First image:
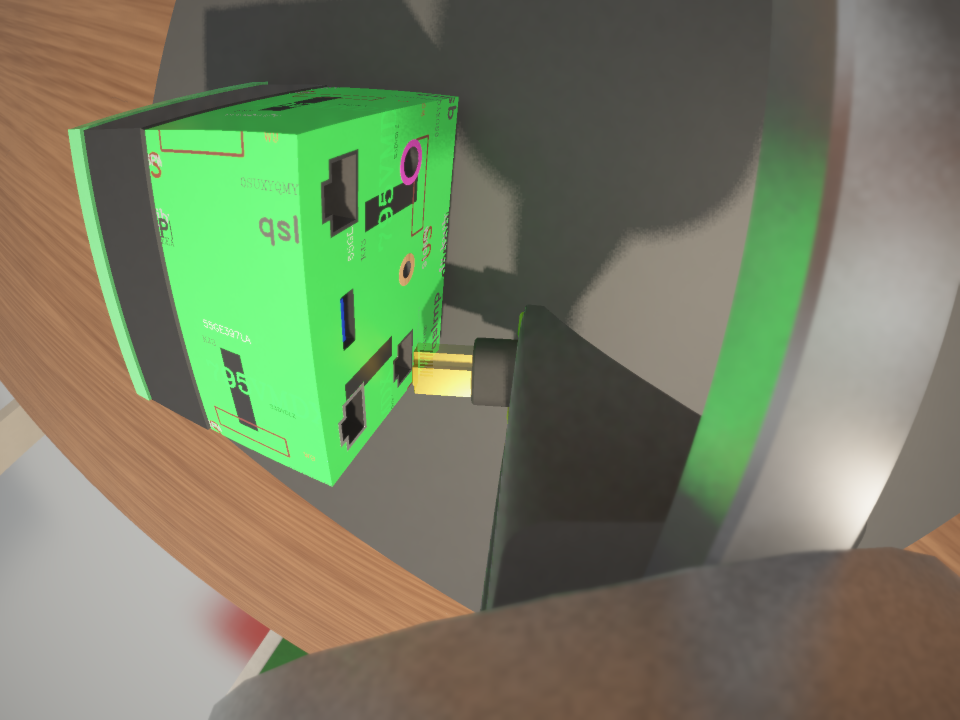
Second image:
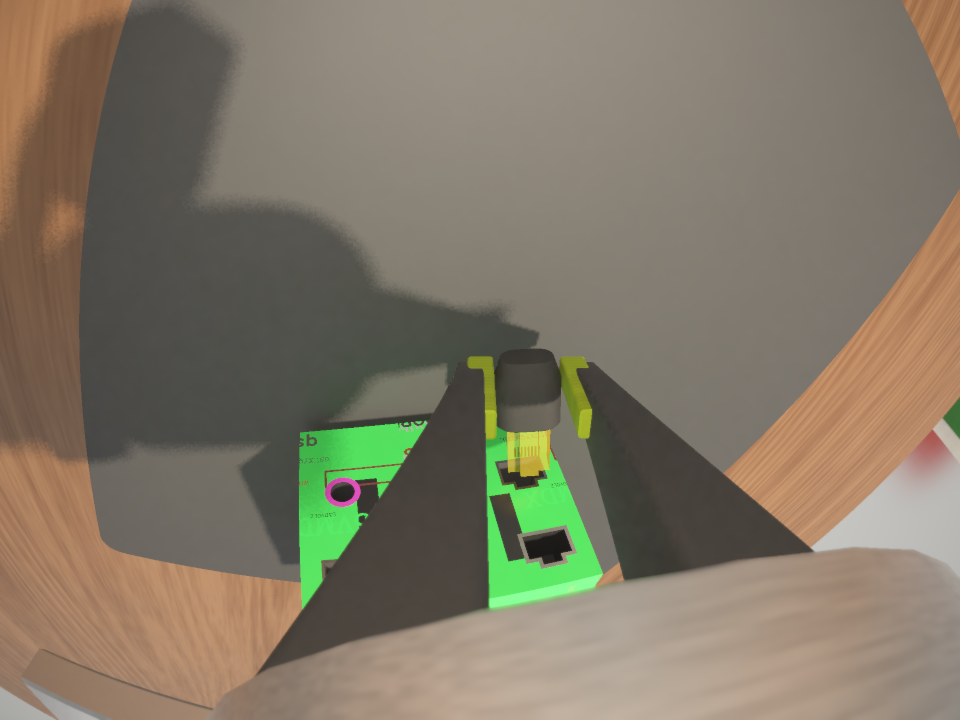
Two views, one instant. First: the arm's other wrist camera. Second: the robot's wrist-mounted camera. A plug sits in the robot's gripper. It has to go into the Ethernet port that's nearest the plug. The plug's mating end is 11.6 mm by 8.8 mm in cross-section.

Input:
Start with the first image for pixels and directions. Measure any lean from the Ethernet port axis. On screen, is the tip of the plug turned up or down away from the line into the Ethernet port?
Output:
down
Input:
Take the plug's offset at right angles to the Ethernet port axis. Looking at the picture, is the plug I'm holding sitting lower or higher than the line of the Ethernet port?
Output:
lower
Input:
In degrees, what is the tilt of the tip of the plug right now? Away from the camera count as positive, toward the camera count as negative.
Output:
-10°
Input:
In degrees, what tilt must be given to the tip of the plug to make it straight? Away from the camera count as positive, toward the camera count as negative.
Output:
+10°
